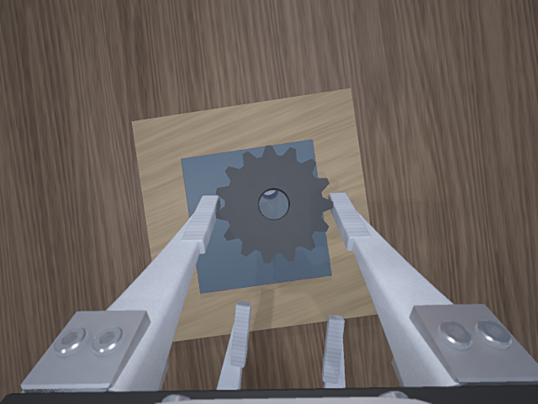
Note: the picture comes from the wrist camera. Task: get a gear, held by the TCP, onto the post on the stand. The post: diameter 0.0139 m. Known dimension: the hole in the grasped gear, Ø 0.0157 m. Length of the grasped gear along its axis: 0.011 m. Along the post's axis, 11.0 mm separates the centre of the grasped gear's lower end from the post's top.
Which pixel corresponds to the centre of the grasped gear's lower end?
(273, 204)

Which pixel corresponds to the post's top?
(267, 185)

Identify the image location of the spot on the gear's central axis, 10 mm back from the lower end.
(273, 204)

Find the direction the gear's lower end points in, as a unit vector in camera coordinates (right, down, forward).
[0.01, 0.02, 1.00]

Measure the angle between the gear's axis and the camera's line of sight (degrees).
2°

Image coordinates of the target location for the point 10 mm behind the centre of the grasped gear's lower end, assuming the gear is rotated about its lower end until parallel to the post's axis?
(273, 204)

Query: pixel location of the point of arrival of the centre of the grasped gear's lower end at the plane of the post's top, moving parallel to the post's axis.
(273, 204)

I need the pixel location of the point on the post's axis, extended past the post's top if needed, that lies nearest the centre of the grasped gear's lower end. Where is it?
(267, 184)

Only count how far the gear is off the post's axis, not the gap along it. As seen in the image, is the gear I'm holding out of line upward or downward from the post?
downward

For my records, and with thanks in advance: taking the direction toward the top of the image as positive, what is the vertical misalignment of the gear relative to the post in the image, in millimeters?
-11 mm

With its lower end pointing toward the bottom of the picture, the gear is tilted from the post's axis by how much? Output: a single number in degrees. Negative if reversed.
1

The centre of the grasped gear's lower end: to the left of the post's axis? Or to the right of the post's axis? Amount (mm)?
Right, 3 mm

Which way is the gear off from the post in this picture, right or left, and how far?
Right, 3 mm

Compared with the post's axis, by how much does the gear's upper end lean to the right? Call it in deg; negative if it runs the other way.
1
